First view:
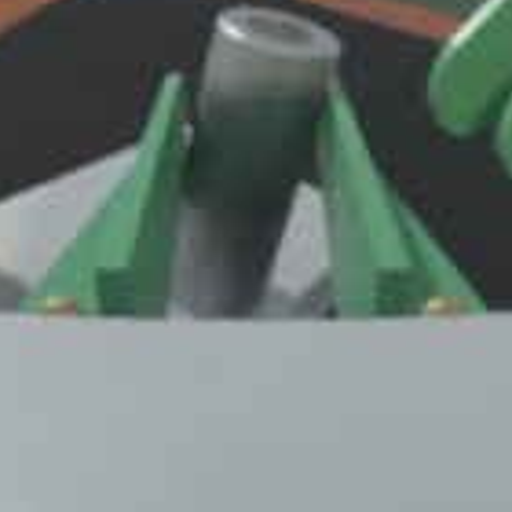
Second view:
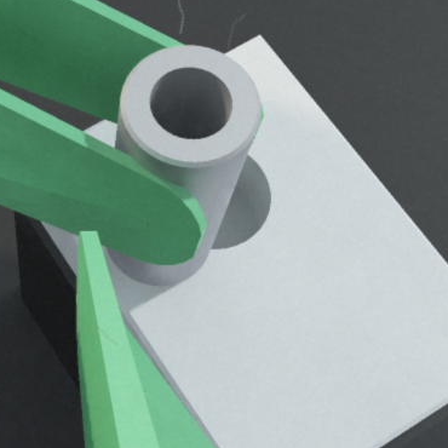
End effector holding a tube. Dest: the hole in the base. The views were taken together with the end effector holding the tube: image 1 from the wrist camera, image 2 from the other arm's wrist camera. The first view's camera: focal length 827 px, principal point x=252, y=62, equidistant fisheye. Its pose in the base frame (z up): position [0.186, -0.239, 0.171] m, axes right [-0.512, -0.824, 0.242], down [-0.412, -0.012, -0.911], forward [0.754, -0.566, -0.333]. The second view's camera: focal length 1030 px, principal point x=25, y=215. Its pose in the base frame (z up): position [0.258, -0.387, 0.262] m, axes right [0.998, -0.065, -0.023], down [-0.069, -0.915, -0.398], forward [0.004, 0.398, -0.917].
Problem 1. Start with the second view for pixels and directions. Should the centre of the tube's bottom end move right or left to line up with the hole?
Right

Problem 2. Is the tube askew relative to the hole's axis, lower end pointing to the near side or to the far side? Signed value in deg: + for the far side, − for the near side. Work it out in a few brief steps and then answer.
If it were straight, the tube would be seen about 23° from end-on
It's seen about 23° from end-on
Its tail end leans 23 - 23 = 0°
So: 0

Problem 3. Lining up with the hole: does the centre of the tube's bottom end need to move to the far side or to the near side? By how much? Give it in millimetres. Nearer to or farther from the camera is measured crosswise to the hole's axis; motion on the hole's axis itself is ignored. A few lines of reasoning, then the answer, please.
The second view: lower end at x=157, y=235, hole at x=210, y=194
The first view: lower end at x=210, y=284, hole at x=146, y=254
Let g be the gap along the axis, d the offset away from the second view's camera, and s the offset to the right in the second view
s ≈ -7.2 mm
In the second view it looks -10.4 mm out along the axis: 0.44 g + 0.9 d + 0.04 s = -10.4
In the first view it looks -2.7 mm out along the axis: 0.83 g - 0.1 d + 0.55 s = -2.7
Solving: g = 0.2 mm, d = -11.3 mm
So: 11.3 mm to the far side
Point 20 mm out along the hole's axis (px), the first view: x=167, y=162
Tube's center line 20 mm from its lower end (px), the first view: x=236, y=191
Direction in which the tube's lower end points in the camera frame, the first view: [-0.24, 0.91, 0.33]
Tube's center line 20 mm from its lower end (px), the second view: x=169, y=190
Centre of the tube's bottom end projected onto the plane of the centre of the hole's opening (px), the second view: x=157, y=235
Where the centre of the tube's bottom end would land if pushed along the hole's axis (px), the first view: x=210, y=285
